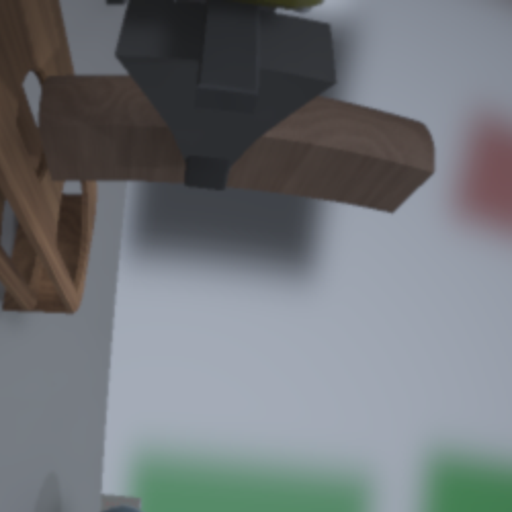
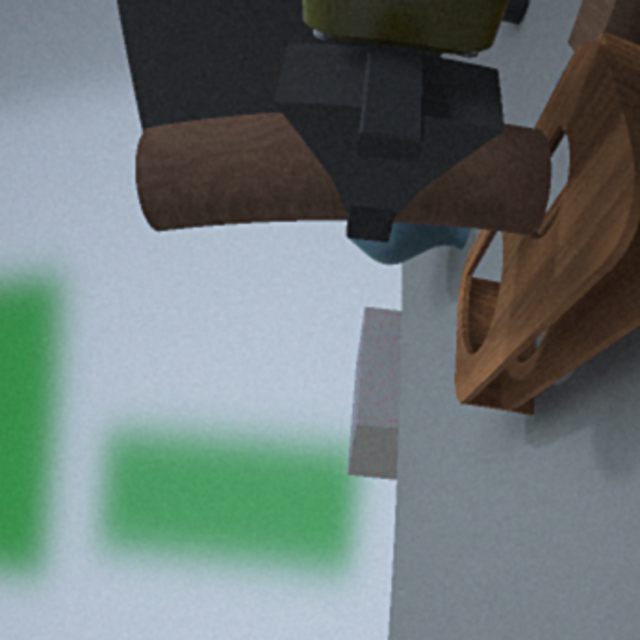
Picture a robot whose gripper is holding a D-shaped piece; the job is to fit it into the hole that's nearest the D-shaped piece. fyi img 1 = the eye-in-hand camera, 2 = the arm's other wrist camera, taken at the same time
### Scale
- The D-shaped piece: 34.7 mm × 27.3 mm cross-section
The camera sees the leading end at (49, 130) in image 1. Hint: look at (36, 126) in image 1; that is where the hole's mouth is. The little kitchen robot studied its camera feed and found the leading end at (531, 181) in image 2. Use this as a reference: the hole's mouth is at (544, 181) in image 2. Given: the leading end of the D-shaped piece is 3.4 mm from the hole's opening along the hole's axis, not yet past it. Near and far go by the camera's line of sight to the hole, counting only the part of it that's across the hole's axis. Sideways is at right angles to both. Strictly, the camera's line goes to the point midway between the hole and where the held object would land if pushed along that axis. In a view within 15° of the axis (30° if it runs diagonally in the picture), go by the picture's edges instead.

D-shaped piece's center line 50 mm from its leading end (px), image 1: (220, 135)
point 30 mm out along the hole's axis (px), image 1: (139, 128)
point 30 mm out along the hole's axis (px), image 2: (445, 159)
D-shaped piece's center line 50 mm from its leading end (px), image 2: (362, 166)
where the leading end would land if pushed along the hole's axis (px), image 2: (542, 184)
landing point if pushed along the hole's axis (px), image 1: (38, 131)
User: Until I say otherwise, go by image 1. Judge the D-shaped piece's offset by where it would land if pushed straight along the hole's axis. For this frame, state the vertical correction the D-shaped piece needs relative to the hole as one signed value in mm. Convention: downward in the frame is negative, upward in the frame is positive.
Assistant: +1.3 mm
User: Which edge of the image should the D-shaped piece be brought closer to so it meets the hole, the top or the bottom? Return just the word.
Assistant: top
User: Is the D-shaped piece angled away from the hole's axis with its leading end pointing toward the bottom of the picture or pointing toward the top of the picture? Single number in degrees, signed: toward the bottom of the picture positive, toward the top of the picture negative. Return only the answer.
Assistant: 1.4
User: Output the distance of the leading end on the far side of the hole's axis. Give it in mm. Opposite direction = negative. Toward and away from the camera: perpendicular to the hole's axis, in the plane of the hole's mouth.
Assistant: 1.4
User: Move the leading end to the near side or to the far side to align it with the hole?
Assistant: near side
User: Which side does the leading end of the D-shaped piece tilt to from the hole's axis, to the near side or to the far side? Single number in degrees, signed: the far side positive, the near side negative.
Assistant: -5.0
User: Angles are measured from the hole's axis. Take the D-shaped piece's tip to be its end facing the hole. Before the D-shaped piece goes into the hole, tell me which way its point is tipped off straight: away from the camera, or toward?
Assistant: Toward
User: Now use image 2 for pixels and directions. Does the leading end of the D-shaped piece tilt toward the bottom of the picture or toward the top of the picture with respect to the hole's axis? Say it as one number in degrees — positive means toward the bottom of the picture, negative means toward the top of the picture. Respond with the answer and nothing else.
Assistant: -5.1
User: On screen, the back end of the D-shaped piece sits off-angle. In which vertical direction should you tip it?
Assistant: Up
